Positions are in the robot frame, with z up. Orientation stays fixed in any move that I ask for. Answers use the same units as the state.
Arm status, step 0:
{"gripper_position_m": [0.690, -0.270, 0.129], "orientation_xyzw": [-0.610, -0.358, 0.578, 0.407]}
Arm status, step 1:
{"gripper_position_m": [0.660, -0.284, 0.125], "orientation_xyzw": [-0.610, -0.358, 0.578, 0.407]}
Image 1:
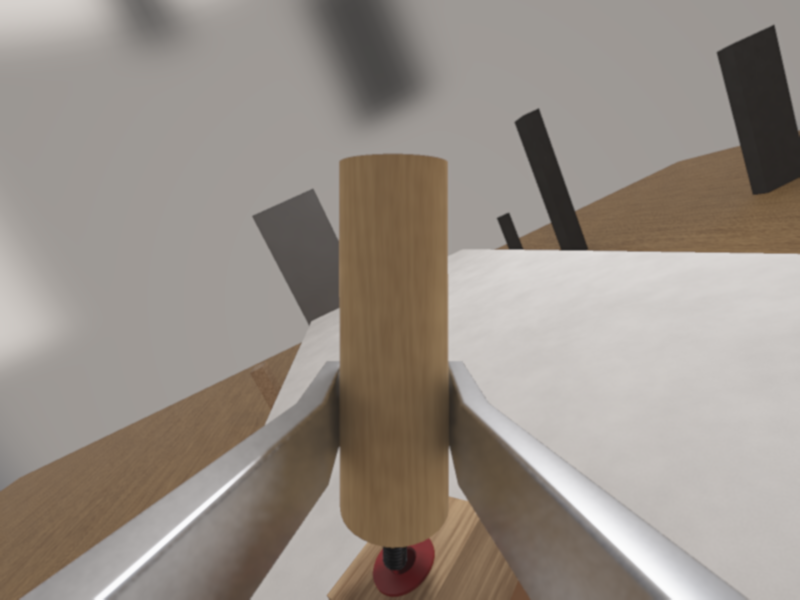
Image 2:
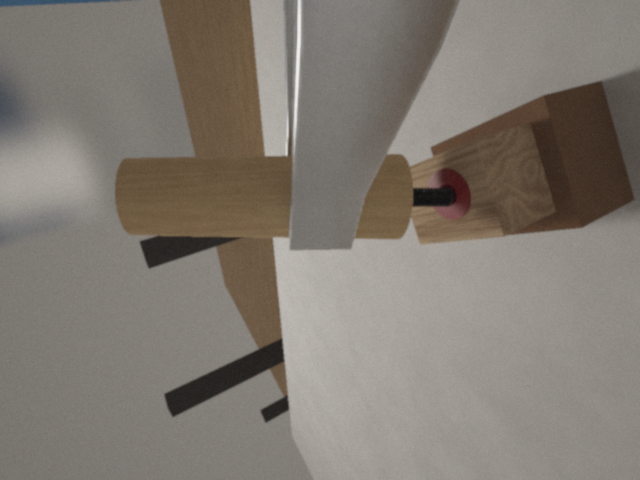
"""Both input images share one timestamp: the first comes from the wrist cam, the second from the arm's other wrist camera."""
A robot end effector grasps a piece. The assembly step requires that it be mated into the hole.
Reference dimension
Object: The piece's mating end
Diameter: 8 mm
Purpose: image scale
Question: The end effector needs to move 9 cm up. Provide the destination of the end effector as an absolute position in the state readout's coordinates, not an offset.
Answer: [0.660, -0.284, 0.215]

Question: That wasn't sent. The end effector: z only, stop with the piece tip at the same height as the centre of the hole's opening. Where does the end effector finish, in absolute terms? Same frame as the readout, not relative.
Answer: [0.660, -0.284, 0.123]

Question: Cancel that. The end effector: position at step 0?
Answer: [0.690, -0.270, 0.129]
